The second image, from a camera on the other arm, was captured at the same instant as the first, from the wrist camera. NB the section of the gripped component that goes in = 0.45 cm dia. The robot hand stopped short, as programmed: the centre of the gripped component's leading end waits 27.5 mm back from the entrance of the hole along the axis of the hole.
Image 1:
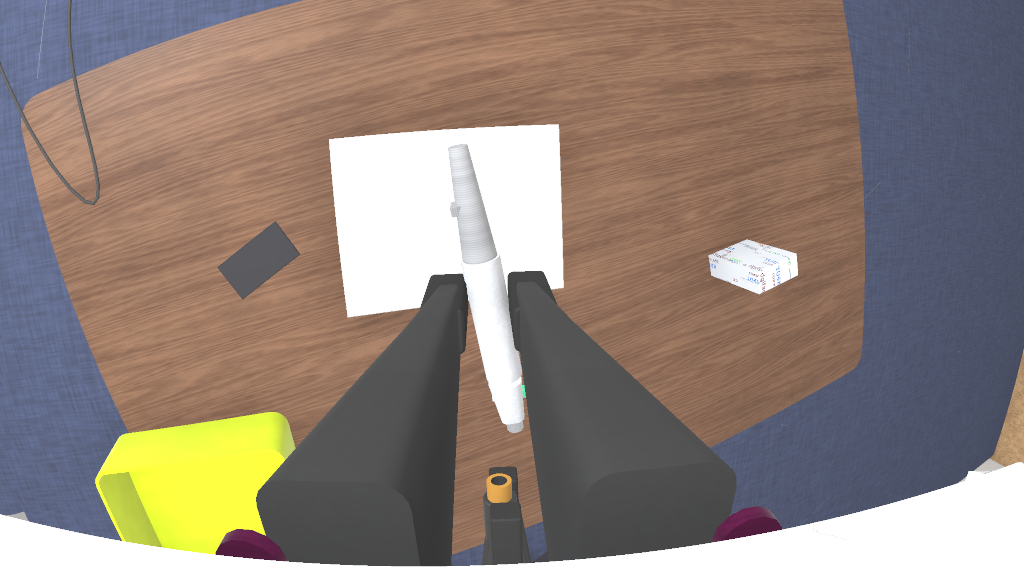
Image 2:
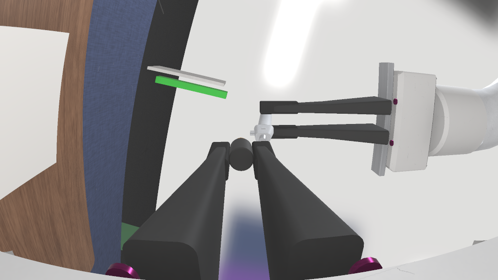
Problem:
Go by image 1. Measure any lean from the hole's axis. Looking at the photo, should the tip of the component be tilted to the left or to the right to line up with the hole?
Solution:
To the left.
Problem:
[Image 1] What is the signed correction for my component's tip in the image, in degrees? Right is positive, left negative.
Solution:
-8°
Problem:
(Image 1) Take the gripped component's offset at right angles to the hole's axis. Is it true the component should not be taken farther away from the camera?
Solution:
No
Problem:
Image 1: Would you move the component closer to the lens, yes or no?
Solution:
No
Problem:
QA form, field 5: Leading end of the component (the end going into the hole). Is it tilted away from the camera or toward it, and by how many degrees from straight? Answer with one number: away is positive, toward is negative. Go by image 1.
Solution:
8°
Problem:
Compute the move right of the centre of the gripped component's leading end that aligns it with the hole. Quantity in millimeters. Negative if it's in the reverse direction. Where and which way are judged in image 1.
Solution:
-5.5
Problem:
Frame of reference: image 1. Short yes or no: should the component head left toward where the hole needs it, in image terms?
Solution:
Yes
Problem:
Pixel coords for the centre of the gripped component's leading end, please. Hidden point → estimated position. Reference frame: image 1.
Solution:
(515, 428)
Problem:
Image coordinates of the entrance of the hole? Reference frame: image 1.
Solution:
(499, 480)
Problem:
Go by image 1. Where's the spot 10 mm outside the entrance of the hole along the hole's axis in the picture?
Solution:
(497, 454)
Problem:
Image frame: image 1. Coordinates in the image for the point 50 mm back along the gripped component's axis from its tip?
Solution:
(480, 261)
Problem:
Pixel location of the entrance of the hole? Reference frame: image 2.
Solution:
(240, 145)
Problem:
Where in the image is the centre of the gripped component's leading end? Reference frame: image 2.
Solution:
(262, 140)
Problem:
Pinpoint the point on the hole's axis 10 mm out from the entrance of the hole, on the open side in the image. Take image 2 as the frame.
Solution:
(240, 140)
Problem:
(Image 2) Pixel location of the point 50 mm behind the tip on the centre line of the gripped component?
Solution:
(265, 116)
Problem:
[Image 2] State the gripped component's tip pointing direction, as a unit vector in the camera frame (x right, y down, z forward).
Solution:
[-0.10, 0.39, -0.91]
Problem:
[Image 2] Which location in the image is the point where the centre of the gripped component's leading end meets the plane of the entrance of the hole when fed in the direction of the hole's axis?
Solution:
(266, 153)
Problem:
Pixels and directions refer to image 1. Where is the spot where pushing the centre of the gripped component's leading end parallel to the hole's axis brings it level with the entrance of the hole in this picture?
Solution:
(517, 505)
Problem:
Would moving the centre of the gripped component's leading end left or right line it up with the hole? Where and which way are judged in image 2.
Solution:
left
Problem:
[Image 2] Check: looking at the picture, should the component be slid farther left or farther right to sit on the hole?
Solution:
Farther left
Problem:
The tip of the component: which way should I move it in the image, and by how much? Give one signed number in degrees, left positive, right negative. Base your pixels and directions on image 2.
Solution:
-9°
